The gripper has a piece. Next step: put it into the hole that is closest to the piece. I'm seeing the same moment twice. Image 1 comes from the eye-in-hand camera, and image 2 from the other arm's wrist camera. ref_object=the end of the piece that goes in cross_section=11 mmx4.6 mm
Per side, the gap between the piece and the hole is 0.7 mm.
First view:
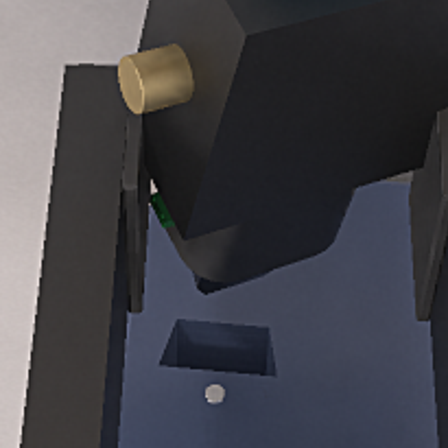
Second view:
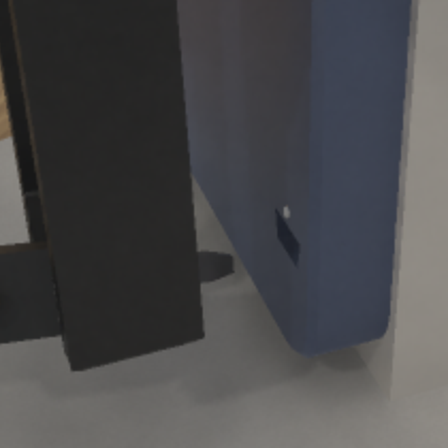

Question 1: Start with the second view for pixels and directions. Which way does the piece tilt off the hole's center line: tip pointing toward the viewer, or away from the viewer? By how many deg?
Toward, 8°

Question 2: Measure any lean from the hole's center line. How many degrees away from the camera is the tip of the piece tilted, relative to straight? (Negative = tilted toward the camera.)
-8°

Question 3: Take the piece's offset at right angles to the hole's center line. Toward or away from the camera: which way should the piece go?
Toward the camera

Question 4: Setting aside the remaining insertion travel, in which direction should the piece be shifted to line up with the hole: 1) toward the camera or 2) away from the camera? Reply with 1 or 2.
1

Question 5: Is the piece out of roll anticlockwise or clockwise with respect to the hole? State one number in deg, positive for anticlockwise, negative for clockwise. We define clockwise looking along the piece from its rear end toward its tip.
31

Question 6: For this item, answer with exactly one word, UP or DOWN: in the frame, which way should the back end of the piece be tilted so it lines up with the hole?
DOWN
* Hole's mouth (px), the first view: x=220, y=346
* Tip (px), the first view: x=228, y=274
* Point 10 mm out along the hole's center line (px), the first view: x=221, y=297
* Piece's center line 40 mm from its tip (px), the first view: x=318, y=24
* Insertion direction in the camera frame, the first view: [-0.03, 0.63, 0.78]
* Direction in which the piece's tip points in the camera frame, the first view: [-0.20, 0.61, 0.77]
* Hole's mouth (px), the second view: x=287, y=239
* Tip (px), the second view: x=231, y=263
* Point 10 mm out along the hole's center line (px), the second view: x=231, y=251
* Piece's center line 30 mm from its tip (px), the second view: x=45, y=285
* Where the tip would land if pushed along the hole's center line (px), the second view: x=286, y=251
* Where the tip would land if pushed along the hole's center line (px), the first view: x=226, y=324

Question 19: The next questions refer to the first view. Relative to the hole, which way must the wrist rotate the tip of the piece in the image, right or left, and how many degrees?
Right, 10 degrees
